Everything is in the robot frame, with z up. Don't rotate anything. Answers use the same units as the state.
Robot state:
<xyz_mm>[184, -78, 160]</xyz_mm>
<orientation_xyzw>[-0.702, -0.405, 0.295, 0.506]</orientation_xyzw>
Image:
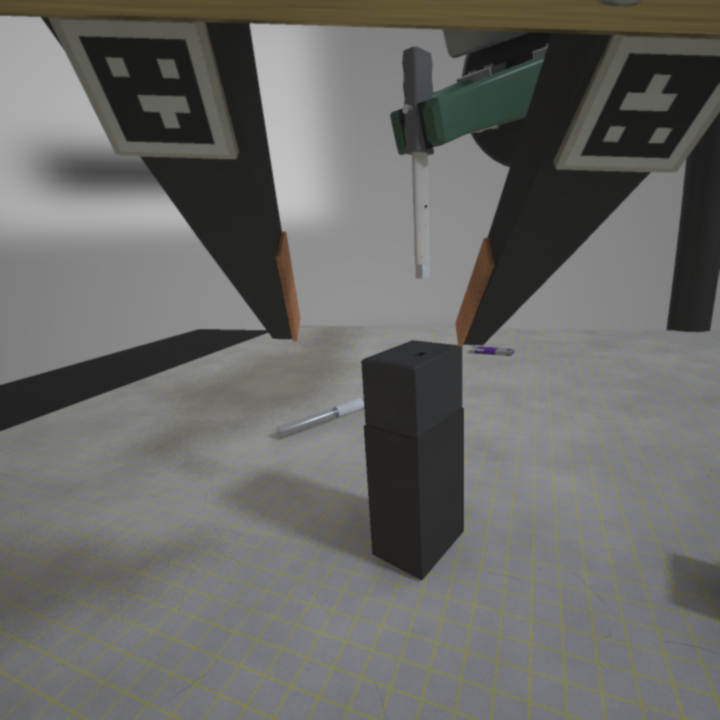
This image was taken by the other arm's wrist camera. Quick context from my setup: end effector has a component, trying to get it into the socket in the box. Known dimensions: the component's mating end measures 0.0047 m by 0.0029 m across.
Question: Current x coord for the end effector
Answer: 184 mm
